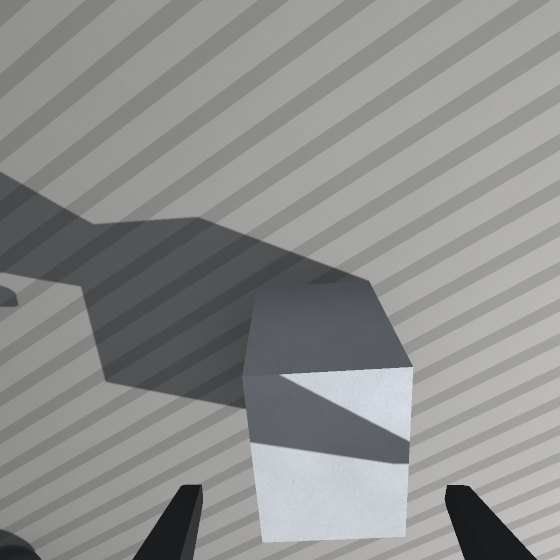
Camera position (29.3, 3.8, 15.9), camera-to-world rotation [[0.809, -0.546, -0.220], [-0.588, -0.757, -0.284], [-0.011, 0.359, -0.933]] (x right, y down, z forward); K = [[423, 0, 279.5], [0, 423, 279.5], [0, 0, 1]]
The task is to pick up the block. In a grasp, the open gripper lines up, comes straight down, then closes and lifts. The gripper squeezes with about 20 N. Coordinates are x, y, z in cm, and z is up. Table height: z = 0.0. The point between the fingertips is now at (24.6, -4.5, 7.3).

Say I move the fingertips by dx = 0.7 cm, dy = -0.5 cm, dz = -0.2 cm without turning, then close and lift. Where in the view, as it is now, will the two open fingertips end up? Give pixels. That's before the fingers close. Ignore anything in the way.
(233, 485) and (473, 486)

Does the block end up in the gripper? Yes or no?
No

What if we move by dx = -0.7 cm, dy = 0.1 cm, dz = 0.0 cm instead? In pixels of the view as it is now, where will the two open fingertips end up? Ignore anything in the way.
(181, 500) and (421, 501)

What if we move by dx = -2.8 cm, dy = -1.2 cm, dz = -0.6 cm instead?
(160, 541) and (375, 542)
